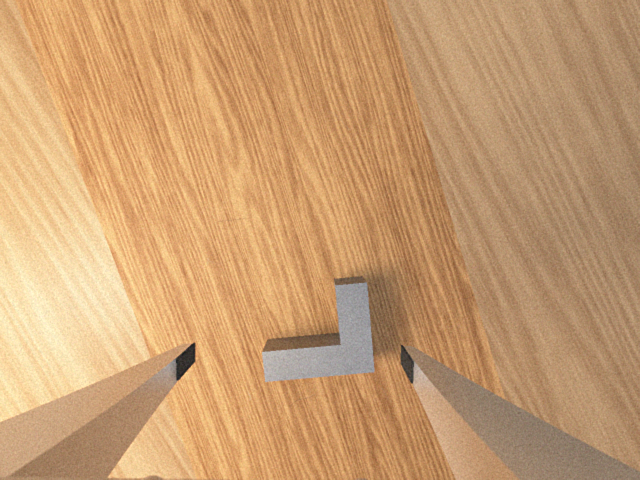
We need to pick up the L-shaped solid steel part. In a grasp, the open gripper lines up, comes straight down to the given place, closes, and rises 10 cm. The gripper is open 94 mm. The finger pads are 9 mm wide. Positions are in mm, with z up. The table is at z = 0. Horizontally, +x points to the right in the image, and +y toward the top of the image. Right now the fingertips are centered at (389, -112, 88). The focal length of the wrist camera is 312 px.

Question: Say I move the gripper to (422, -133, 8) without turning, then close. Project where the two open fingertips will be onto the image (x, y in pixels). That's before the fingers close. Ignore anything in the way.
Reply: (287, 332) and (418, 333)

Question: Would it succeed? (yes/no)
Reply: yes

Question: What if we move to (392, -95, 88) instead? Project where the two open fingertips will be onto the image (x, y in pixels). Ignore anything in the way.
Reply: (202, 316) and (409, 318)

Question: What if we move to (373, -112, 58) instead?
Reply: (190, 328) and (359, 330)
